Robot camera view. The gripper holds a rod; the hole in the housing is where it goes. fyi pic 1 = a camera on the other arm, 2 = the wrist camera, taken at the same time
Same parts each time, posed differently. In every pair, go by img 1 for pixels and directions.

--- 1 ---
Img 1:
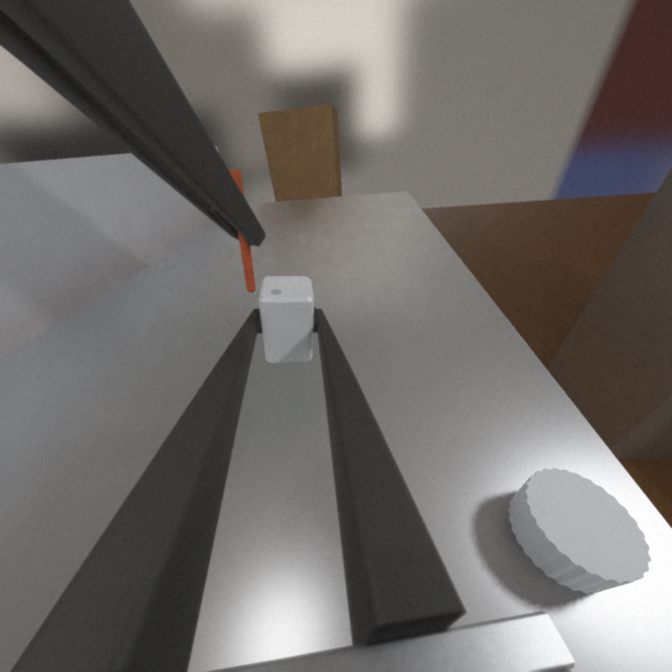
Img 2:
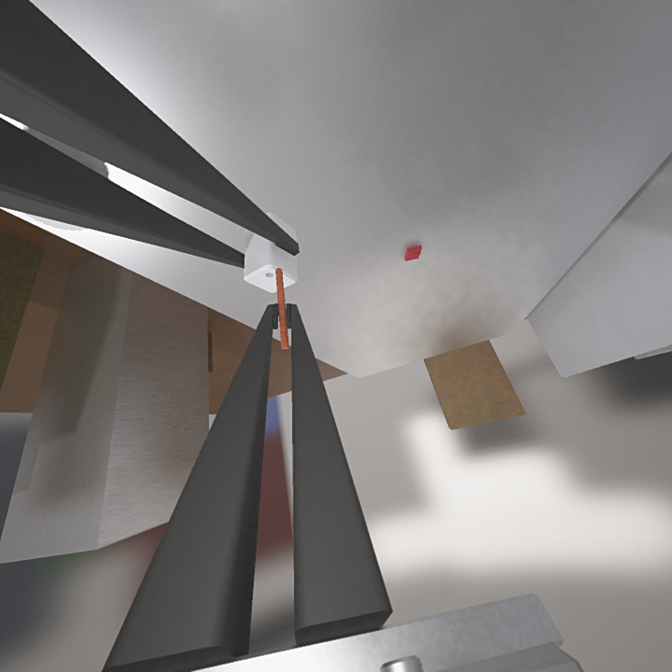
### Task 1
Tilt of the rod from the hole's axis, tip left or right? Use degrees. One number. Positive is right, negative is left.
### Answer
0
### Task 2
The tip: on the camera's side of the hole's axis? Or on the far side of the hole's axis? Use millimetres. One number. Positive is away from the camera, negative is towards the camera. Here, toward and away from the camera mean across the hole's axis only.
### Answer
-1.6
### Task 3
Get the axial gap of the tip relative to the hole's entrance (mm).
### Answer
1.3 mm

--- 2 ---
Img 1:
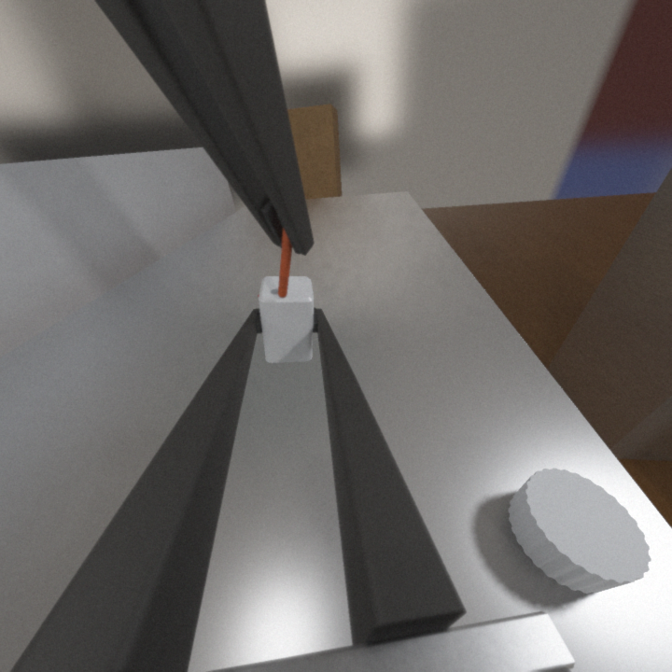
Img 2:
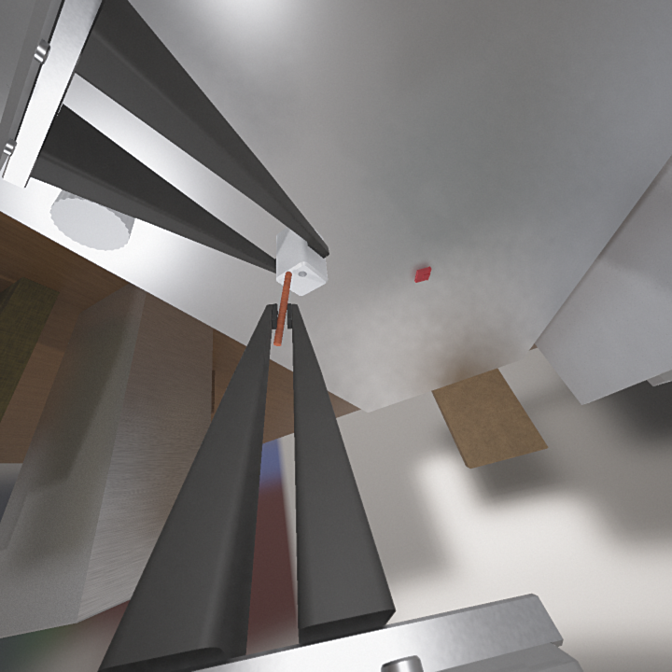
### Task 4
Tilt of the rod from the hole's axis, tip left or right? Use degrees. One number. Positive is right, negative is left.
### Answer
-7
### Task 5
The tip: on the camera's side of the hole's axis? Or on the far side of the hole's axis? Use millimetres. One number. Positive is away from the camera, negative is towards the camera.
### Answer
-8.6
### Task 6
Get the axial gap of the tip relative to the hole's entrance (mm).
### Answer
1.8 mm

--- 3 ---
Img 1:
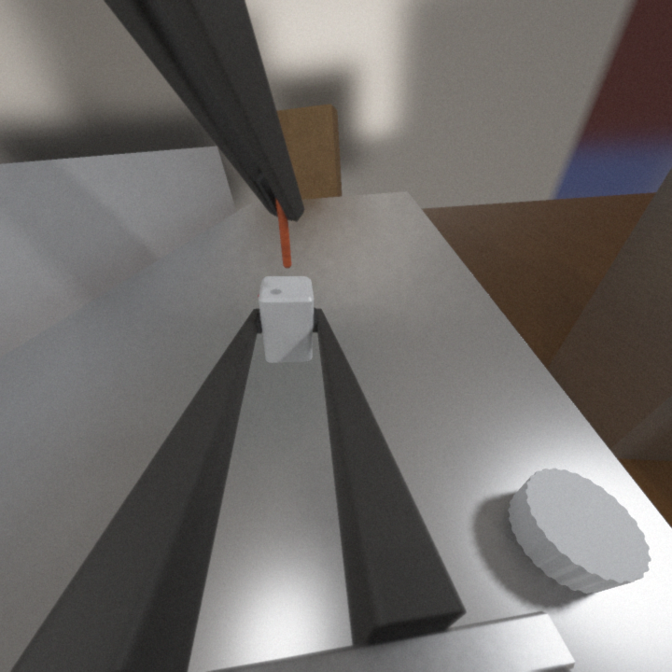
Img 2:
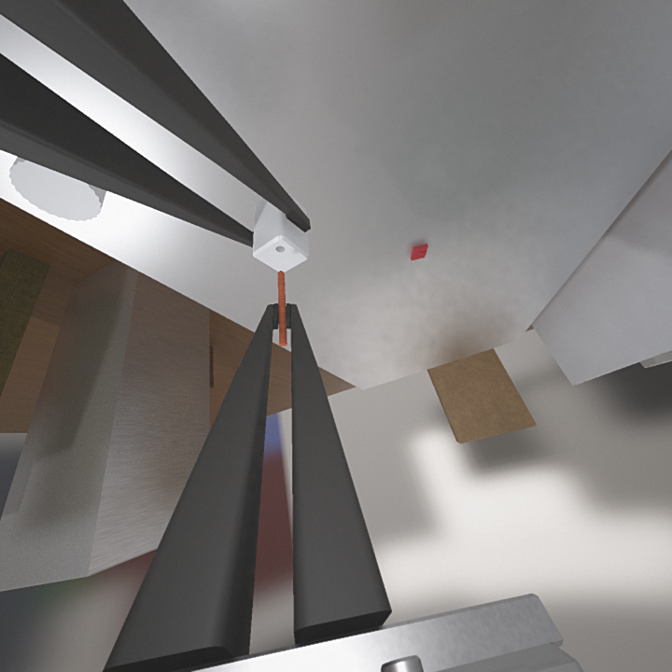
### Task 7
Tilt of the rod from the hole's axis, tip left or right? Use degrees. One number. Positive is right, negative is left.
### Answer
+3
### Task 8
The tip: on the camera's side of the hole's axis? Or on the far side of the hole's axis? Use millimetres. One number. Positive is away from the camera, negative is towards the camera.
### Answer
+5.6
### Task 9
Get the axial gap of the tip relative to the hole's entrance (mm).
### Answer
9.4 mm
